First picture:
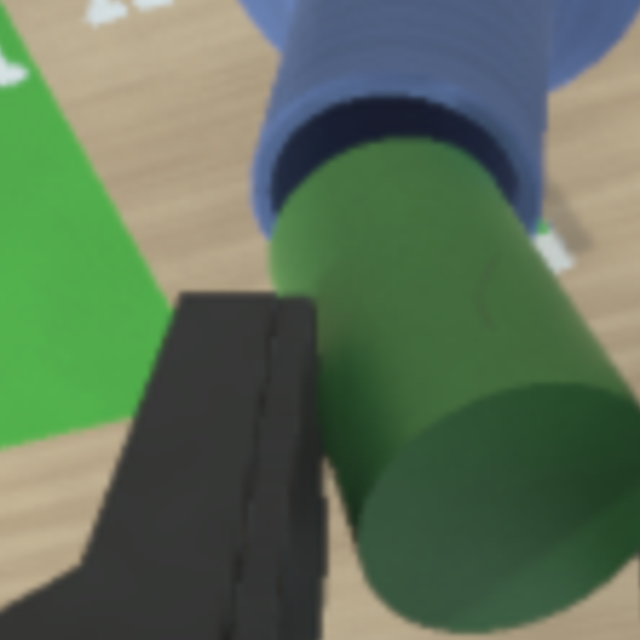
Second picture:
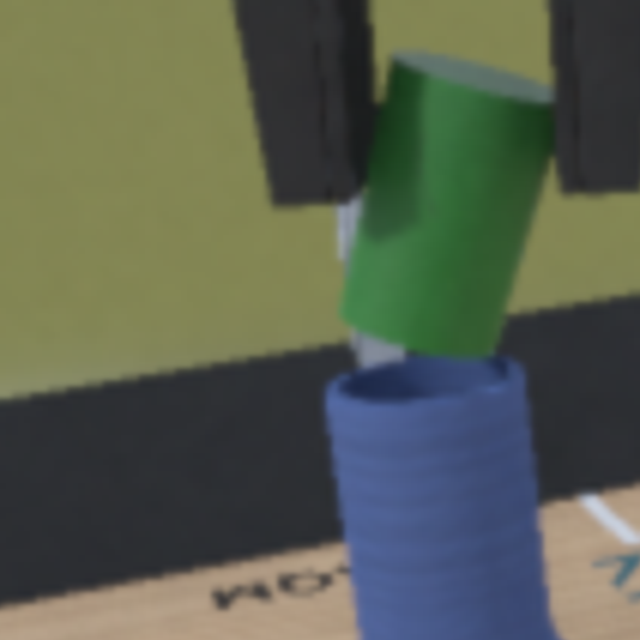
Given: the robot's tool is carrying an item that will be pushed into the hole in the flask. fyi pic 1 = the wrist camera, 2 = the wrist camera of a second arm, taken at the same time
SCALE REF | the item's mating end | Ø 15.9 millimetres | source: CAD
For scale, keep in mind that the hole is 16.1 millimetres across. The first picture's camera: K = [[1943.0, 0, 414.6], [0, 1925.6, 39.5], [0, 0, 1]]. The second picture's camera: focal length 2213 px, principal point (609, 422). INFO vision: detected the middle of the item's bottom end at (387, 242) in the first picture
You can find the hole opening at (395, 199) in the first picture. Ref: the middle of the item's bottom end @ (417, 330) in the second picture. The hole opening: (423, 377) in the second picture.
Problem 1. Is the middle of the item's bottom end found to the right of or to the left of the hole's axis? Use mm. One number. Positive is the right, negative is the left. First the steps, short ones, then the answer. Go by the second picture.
Tip at (417, 330), hole at (423, 377)
Gap along the axis ≈ 4.5 mm
Pushed straight in, it lands at (423, 377)
Its miss has a component of 0.6 px to the left
Scale that way ≈ 10.66 px/mm
Offset = 0.6 / 10.66 = 0.1 mm
So: -0.1

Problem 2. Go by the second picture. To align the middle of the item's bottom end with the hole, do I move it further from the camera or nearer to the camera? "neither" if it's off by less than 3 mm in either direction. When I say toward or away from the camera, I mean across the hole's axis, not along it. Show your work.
The second picture: tip at (417, 330), hole at (423, 377)
The first picture: tip at (387, 242), hole at (395, 199)
Let g be the gap along the axis, d the offset away from the second picture's camera, and s the offset to the right in the second picture
s ≈ -0.1 mm
In the second picture it looks 4.4 mm out along the axis: 0.97 g + 0.24 d = 4.4
In the first picture it looks 2.7 mm out along the axis: 0.59 g - 0.77 d - 0.24 s = 2.7
Solving: g = 4.5 mm, d = 0.0 mm
So: neither

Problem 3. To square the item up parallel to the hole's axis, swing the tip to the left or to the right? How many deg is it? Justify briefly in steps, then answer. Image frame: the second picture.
Tip at (417, 330)
20 mm back along its center line: (469, 124)
If it were straight, that would be at (390, 118)
The difference has a component of 77.9 px to the right
At about 10.99 px/mm, that's 77.9 / 10.99 = 7.1 mm
Its rear end leans asin(7.1 / 20) = 21° that way, so its tip points to the left
So: Right, 21 degrees

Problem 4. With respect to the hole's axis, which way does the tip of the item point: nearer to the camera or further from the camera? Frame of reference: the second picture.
Further
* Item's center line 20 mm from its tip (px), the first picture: (489, 454)
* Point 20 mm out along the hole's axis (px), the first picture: (362, 412)
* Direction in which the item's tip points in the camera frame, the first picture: [-0.28, -0.48, 0.83]
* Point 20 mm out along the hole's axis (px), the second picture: (396, 167)
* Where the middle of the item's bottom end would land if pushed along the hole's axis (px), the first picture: (394, 199)

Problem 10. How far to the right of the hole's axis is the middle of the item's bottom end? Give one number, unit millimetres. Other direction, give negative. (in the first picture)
-0.1
